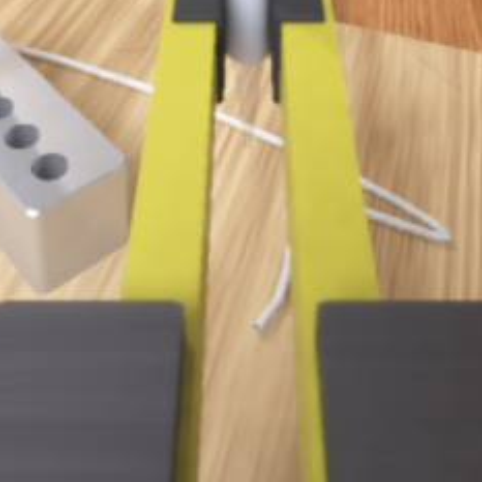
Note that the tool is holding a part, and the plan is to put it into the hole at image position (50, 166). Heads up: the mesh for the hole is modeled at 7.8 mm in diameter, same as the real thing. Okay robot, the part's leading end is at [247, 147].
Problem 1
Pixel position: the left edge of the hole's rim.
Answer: [31, 166]
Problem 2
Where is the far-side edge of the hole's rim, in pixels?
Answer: [52, 153]
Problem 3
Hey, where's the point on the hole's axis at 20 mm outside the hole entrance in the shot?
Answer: [43, 92]
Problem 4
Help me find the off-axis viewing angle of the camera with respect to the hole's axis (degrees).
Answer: 44 degrees
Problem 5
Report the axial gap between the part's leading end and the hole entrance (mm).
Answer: 8.3 mm
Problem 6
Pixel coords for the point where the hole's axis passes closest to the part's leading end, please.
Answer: [47, 137]
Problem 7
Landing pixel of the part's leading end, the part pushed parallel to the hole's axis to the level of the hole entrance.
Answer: [244, 176]
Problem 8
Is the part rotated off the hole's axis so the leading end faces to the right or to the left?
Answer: Right
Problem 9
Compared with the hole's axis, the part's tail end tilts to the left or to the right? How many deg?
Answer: Left, 4 degrees
